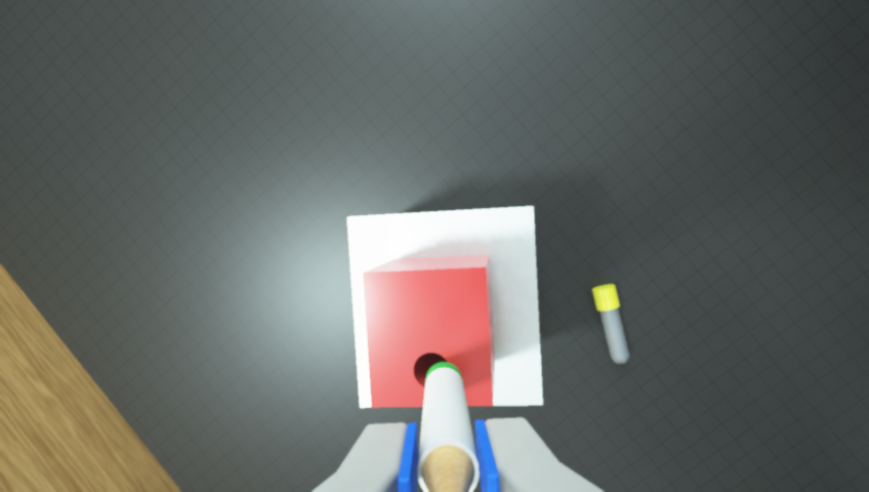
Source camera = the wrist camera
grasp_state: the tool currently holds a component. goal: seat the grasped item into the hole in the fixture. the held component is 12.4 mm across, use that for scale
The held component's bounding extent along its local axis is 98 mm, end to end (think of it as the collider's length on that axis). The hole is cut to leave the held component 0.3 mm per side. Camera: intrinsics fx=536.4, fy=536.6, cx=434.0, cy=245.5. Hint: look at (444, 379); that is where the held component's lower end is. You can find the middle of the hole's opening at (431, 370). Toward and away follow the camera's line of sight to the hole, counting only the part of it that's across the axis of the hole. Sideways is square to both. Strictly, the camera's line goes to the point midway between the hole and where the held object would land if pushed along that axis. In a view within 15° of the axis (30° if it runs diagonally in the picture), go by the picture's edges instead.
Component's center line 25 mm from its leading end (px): (445, 399)
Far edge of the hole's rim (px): (425, 387)
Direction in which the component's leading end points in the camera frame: [0.01, 0.01, 1.00]
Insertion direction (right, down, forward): [0.12, -0.06, 0.99]
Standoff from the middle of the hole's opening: 3 mm
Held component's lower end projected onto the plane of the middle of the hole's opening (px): (444, 377)
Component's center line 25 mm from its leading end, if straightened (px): (435, 405)

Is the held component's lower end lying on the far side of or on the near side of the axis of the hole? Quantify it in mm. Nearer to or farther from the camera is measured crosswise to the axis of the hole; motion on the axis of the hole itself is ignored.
0 mm

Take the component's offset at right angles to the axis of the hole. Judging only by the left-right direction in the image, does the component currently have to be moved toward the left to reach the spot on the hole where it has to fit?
Yes

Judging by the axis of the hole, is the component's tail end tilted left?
No

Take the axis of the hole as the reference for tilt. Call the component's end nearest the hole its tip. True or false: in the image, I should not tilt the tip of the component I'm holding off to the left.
True

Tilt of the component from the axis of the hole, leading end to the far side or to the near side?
Far side

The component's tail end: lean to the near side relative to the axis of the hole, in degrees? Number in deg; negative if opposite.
6
